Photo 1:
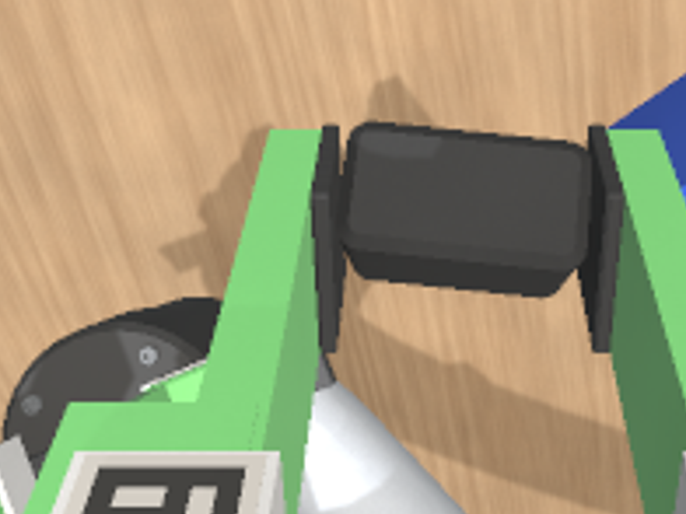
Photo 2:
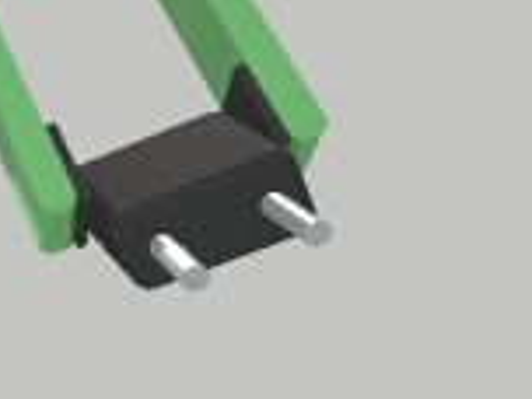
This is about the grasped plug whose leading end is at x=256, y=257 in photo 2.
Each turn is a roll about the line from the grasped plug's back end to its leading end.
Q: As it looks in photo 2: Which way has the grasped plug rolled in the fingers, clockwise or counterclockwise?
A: counterclockwise

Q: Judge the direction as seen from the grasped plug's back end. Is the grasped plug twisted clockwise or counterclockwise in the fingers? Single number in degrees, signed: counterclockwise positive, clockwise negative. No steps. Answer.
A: -6.0

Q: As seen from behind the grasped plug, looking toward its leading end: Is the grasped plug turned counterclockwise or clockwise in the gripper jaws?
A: clockwise

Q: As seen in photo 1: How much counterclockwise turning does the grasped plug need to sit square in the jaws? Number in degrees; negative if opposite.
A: 6.0
